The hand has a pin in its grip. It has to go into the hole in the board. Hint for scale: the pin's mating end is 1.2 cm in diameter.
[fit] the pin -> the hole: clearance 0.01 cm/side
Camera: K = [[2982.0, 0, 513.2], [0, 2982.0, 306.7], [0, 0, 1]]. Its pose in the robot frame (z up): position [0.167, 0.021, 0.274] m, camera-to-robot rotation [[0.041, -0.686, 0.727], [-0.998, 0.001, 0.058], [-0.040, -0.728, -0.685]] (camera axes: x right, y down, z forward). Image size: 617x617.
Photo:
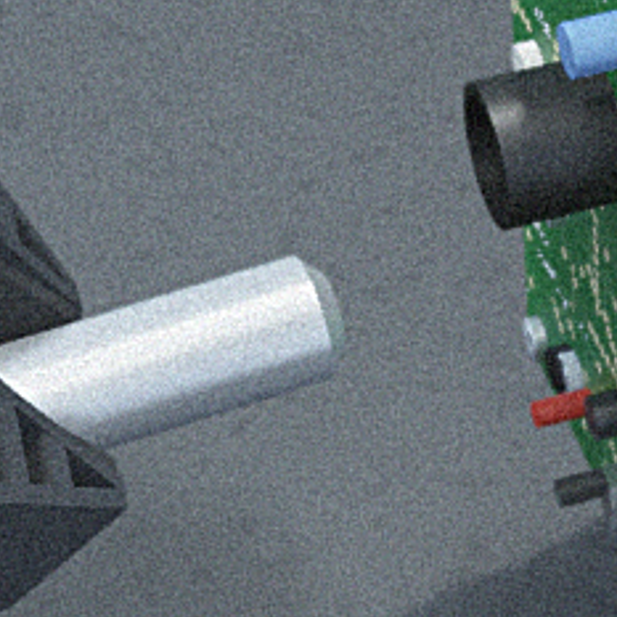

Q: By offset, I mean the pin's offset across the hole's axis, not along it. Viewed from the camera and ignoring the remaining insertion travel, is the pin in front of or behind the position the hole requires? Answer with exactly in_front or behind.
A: in_front
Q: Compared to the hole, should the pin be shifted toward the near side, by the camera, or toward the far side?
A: Toward the far side, 4.4 mm.
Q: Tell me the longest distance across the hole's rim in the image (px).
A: 127 px
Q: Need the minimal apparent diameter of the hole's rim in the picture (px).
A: 26 px
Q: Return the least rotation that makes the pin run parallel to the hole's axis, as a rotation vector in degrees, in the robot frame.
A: [0, 0, -5]
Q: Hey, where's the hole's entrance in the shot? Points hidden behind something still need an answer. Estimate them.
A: (486, 156)
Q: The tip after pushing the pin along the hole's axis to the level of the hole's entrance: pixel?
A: (522, 263)
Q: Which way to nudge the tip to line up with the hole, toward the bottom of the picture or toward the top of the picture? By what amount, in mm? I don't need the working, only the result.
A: Up, 10.6 mm
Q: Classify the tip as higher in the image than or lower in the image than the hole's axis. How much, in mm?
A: Lower, 10.6 mm
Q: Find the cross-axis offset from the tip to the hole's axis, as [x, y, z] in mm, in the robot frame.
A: [9.8, 3.7, 4.9]
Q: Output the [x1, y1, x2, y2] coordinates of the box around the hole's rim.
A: [466, 94, 505, 218]
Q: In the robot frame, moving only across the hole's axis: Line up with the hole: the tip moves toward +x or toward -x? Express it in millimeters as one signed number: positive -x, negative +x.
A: -9.8
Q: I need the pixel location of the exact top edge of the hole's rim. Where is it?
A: (470, 94)
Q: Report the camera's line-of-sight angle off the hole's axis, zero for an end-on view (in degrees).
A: 78°
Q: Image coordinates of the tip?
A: (330, 311)
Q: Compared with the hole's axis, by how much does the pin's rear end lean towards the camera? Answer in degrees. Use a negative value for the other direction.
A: 3
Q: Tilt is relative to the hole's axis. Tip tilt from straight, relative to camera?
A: 3° away from the camera.
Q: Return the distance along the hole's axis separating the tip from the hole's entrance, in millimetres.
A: 18.8 mm
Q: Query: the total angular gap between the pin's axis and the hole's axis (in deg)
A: 5°
